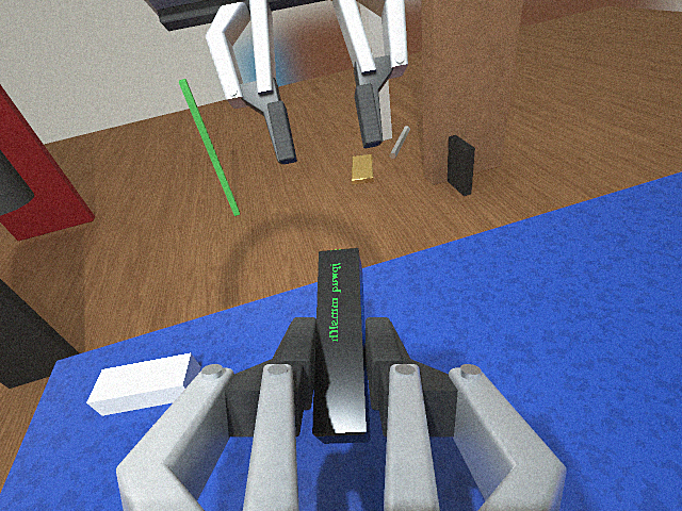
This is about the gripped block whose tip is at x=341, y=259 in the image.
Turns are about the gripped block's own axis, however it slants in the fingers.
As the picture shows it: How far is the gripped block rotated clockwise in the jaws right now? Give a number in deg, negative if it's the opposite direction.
-8
